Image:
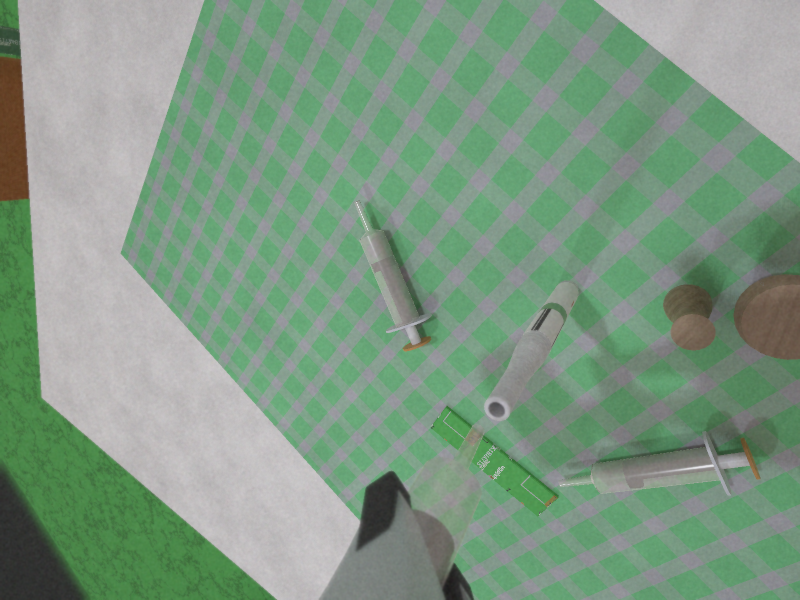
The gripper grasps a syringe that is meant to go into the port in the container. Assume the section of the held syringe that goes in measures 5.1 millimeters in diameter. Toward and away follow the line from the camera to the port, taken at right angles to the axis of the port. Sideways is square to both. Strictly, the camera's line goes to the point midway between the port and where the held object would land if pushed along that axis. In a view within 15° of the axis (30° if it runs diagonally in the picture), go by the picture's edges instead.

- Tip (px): [478, 429]
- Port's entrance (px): [496, 409]
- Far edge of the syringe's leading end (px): [475, 433]
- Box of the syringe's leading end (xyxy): [472, 424, 484, 435]
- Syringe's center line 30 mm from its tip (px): [441, 501]
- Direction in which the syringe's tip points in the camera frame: [0.45, -0.39, 0.80]
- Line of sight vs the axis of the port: 34°
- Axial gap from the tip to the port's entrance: 7.7 mm
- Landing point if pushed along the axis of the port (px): [485, 417]

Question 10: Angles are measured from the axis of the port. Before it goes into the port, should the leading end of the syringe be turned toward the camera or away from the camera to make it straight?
away

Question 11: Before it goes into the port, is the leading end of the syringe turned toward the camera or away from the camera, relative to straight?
toward

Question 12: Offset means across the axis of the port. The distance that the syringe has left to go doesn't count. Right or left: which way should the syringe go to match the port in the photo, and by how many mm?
Right, 1.6 mm

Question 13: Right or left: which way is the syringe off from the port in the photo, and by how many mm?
Left, 1.6 mm

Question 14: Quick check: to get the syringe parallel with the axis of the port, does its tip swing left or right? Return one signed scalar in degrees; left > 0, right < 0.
-3

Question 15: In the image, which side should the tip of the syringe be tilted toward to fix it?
Right

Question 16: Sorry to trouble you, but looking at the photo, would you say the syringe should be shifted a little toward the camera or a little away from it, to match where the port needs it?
toward

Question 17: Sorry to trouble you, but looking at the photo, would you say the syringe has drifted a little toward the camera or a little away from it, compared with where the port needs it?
away
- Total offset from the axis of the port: 4.9 mm
